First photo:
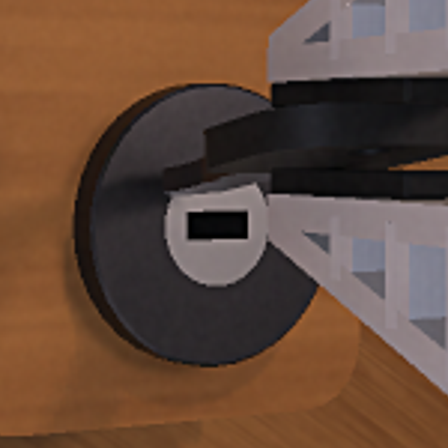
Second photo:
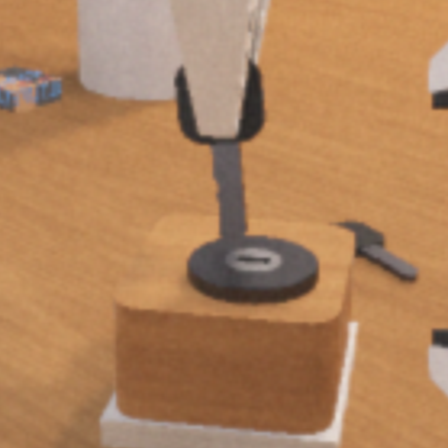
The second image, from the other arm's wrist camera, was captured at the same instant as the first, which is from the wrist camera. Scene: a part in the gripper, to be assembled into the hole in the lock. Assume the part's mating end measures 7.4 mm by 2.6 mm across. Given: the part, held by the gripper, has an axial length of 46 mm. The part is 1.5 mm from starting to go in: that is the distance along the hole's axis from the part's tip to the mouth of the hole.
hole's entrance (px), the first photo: [217, 225]
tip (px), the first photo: [179, 183]
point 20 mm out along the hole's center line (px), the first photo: [323, 233]
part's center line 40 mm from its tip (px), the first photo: [360, 133]
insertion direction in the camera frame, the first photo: [-0.47, 0.00, 0.88]
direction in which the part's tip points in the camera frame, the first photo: [-0.35, 0.13, 0.93]
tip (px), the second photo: [233, 244]
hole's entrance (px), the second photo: [253, 260]
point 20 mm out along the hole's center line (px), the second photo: [255, 181]
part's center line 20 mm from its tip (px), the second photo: [226, 163]
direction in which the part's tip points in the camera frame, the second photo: [0.07, 0.97, 0.23]
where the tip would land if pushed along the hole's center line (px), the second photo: [233, 250]
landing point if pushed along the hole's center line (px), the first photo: [172, 183]
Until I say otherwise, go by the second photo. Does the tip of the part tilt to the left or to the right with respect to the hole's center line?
right
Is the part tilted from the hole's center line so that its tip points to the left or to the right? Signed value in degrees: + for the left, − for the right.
-6
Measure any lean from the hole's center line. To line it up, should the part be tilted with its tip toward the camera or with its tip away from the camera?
Tilt it 9° with its tip away from the camera.
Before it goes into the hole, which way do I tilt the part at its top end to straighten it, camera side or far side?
Camera side
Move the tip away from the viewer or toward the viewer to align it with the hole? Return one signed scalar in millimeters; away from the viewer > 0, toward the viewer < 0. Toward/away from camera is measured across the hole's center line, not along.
-5.6
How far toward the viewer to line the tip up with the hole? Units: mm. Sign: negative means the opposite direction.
+5.6
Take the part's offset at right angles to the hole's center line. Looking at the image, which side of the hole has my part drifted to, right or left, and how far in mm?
Left, 5.0 mm
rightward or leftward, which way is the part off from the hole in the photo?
leftward
